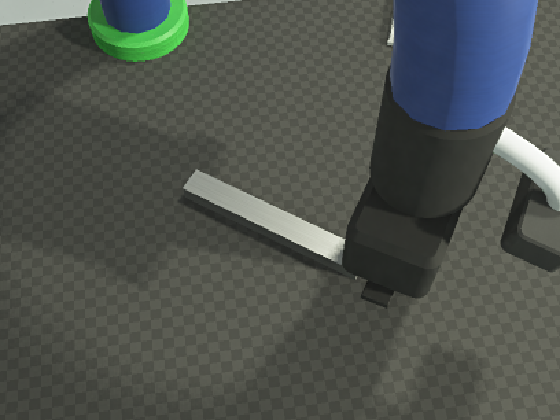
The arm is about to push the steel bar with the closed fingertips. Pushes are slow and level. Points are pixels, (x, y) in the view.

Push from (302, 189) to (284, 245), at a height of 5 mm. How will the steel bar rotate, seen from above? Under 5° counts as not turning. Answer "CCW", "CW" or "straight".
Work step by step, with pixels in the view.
In the view, it goes mostly down.
The center of mass is at (273, 223).
The push's line passes right of the center of mass.
Pushing down, right of the center of mass, turns it clockwise.
Answer: CW
